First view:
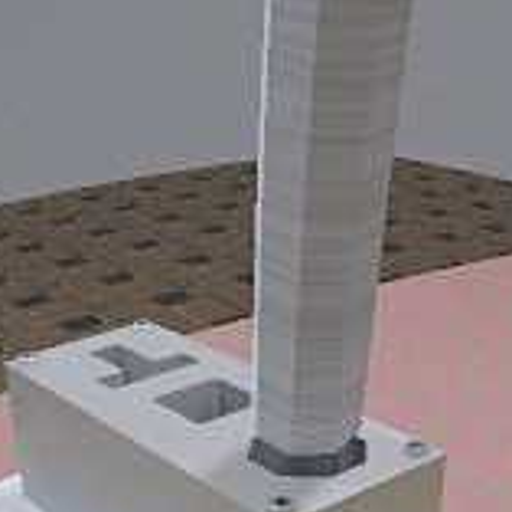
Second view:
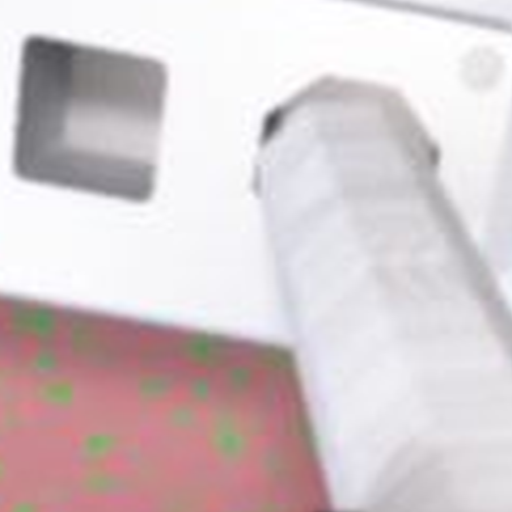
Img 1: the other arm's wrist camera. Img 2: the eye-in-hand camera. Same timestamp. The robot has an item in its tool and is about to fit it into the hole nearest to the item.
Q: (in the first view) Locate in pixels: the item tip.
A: (306, 419)
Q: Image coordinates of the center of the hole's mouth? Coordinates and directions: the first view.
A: (308, 449)
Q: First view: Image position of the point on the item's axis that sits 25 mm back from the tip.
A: (311, 336)
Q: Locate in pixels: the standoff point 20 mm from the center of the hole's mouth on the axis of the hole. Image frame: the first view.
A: (309, 375)
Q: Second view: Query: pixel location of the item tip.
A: (340, 181)
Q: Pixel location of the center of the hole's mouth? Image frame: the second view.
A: (345, 169)
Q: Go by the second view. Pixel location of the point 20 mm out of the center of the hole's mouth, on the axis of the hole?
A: (338, 191)
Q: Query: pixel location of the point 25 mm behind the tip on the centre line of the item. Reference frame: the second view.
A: (365, 243)
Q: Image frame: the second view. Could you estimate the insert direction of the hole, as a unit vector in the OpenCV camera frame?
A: [0.00, -0.35, 0.94]
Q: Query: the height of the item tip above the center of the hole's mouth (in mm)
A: 8.5 mm
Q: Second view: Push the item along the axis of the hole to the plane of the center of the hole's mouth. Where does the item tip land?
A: (343, 172)
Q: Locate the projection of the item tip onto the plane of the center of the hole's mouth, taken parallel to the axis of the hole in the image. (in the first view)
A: (305, 449)
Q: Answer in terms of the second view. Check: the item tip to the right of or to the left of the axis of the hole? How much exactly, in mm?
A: Left, 0.4 mm
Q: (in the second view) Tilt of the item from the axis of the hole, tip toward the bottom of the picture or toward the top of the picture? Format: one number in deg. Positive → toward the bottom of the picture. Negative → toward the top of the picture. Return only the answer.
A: -11
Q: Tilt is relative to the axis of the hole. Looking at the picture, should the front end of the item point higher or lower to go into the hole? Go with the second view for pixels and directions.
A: lower
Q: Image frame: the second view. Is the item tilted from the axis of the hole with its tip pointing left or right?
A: Left
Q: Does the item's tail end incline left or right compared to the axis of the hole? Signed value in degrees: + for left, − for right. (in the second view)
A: -11
